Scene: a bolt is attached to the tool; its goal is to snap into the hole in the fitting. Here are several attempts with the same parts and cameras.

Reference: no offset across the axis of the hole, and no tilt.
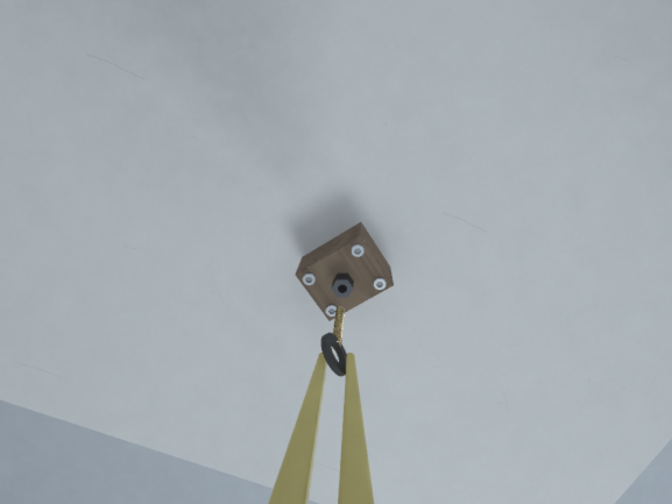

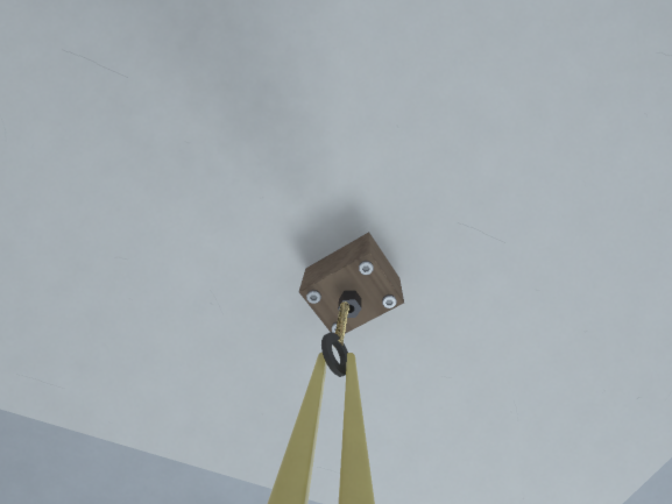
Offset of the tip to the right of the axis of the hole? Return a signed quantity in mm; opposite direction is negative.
-2

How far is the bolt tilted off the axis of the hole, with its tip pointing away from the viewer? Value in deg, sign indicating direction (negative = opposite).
0

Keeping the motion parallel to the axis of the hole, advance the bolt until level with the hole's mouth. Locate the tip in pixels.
(345, 297)

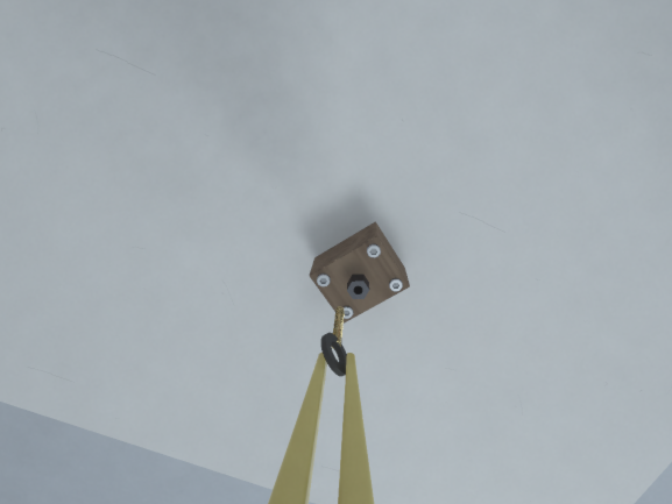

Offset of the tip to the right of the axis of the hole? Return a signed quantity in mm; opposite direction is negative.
-8

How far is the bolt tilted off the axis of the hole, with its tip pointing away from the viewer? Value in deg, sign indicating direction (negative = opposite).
0

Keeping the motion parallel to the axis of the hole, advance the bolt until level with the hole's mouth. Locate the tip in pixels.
(341, 293)

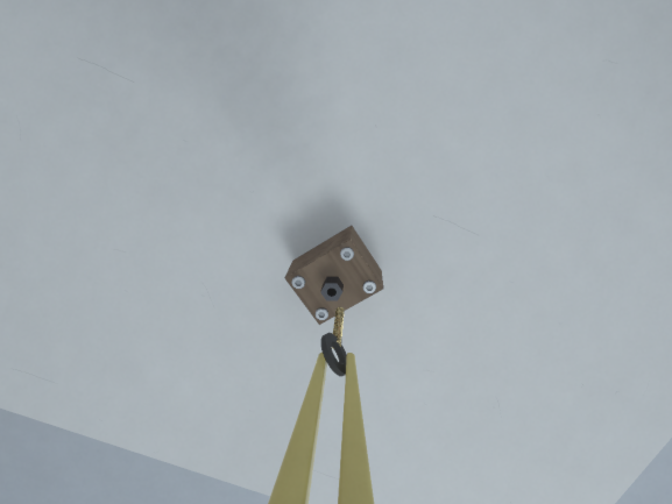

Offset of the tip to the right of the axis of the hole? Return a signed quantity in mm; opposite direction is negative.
5

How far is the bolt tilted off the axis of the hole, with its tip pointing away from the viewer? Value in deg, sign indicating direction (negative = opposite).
0

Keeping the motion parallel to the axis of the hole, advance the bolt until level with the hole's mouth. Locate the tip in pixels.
(342, 291)

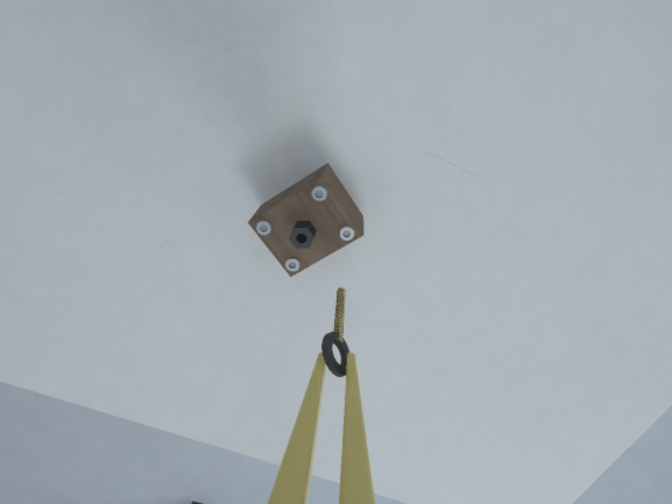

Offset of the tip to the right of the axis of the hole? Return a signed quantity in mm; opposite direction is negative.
21

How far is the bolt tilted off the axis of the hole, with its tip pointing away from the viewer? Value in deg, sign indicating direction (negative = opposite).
-14

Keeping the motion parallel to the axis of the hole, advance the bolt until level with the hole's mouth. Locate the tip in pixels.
(342, 283)

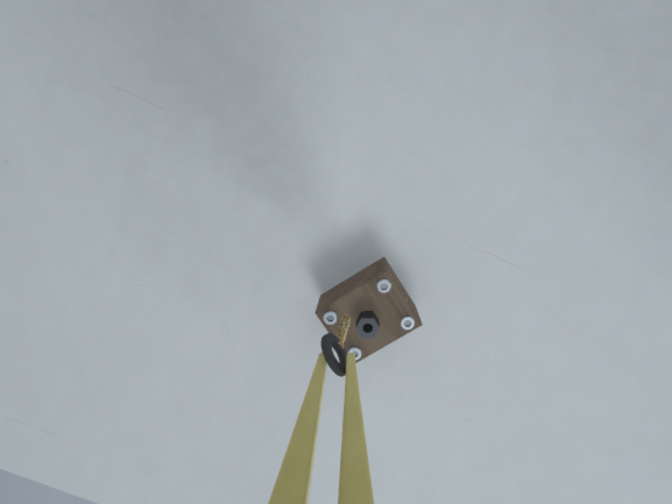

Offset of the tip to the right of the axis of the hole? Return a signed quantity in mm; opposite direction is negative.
-10

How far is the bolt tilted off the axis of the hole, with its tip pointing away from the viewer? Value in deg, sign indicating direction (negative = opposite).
0

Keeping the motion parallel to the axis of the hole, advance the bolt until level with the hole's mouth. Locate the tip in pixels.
(346, 317)

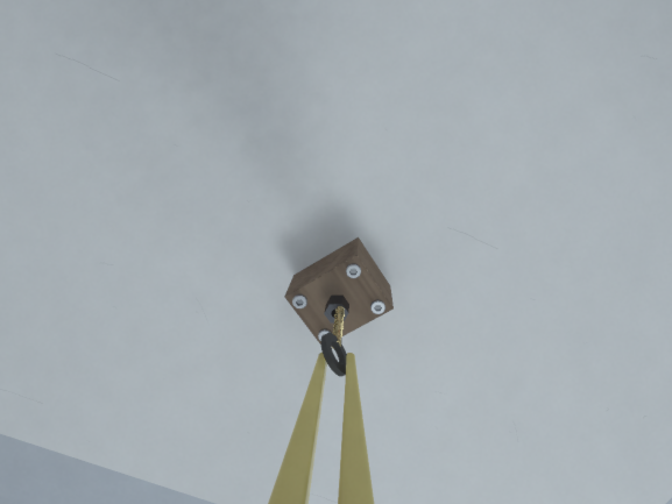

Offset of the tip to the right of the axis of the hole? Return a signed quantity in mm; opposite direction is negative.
1

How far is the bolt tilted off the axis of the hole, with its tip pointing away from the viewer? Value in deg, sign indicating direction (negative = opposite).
0

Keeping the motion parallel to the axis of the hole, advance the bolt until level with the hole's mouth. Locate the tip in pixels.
(340, 309)

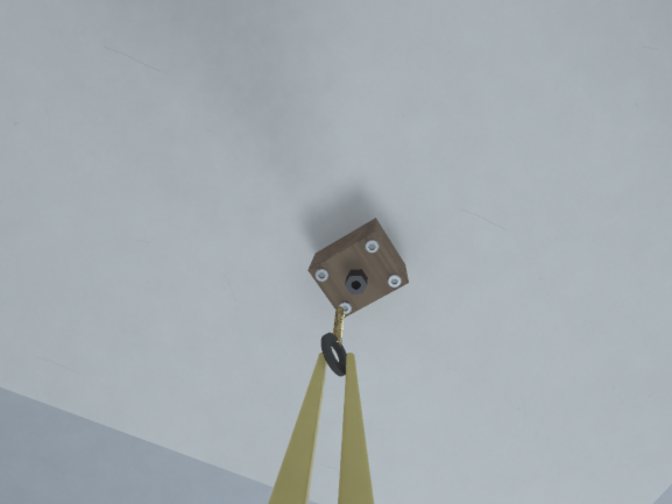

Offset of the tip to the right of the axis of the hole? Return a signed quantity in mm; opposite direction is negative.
-6

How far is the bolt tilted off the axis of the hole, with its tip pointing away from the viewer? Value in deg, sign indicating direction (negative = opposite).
0

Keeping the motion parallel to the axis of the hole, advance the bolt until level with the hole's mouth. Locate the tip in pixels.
(343, 292)
